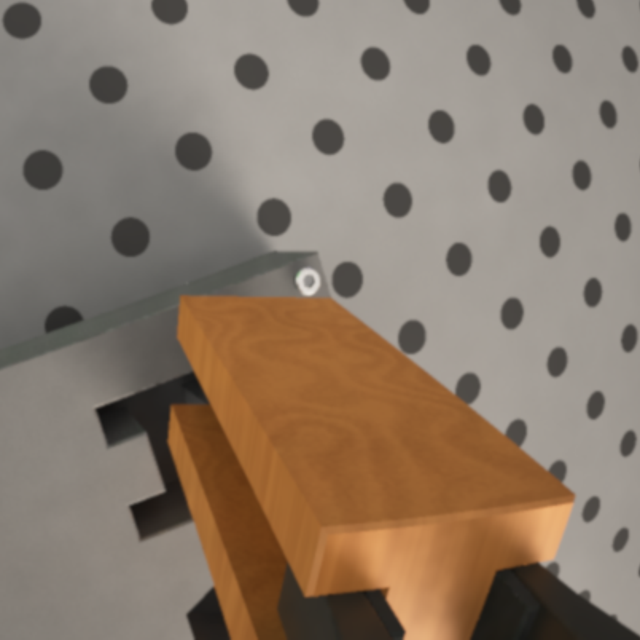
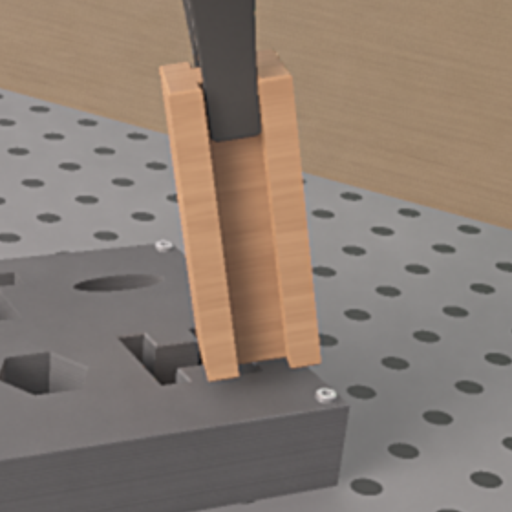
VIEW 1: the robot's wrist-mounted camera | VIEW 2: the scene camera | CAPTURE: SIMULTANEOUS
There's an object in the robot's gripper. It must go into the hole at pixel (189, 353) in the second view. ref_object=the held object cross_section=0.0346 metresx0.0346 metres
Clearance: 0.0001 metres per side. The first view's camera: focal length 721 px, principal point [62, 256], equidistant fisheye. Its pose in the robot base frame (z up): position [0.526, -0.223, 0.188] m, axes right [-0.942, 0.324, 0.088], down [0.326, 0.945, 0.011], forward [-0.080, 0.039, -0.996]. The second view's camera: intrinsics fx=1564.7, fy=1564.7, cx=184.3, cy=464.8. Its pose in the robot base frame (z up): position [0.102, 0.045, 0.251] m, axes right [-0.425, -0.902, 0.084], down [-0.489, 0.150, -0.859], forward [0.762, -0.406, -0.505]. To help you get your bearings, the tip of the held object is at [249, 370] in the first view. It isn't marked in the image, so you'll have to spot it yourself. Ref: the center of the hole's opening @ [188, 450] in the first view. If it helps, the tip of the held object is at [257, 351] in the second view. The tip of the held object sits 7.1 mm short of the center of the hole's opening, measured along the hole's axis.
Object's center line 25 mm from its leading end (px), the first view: [281, 417]
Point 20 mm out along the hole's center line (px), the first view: [212, 475]
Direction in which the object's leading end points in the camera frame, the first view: [-0.01, -0.22, 0.98]
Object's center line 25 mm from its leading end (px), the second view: [248, 277]
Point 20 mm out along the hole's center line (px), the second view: [194, 296]
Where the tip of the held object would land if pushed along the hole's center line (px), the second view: [255, 371]
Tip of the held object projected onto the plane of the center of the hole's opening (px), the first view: [239, 365]
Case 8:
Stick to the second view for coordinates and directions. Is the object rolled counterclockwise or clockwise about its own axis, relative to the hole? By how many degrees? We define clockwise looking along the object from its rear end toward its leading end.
20 degrees clockwise
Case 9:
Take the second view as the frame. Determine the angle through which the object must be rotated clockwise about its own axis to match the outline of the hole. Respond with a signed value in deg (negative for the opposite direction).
-20
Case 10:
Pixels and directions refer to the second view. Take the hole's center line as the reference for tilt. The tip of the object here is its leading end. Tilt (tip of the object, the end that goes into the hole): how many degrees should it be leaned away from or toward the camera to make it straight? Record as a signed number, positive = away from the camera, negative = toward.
2°
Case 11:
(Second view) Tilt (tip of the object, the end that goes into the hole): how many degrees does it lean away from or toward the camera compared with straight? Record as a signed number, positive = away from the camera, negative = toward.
-2°
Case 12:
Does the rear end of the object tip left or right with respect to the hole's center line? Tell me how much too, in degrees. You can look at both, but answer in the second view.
13 degrees left
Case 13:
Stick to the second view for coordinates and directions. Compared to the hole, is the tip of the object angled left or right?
Right.
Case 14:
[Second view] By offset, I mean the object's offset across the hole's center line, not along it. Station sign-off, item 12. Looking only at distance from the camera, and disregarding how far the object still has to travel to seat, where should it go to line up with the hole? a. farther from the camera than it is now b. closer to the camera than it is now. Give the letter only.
a
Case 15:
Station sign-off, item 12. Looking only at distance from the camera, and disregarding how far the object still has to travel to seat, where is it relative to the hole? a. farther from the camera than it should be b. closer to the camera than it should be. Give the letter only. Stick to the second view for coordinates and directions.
b
